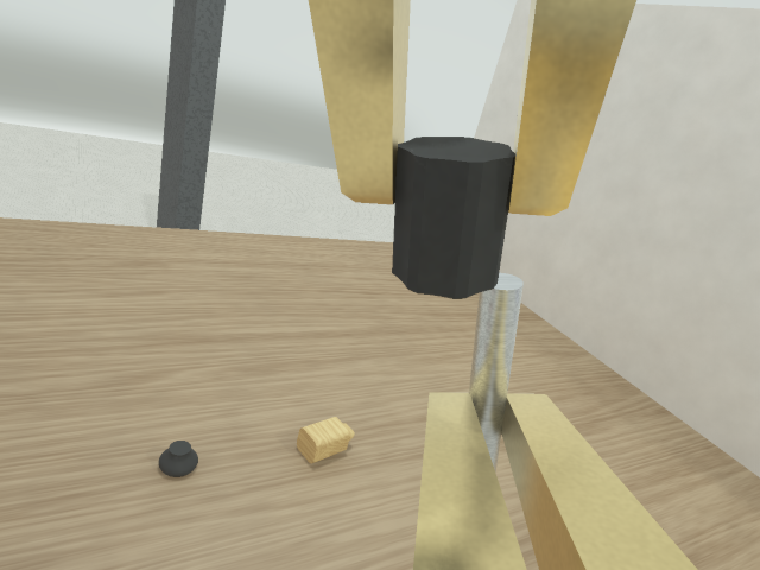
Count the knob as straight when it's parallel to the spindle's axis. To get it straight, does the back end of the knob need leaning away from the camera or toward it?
Away from the camera
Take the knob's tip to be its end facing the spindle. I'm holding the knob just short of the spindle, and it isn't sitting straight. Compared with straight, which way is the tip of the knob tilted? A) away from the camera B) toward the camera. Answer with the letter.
A
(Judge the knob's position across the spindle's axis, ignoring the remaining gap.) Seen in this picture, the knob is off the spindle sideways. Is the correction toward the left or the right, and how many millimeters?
Toward the right, 8 mm
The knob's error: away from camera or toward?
Toward the camera.
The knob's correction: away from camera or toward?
Away from the camera.
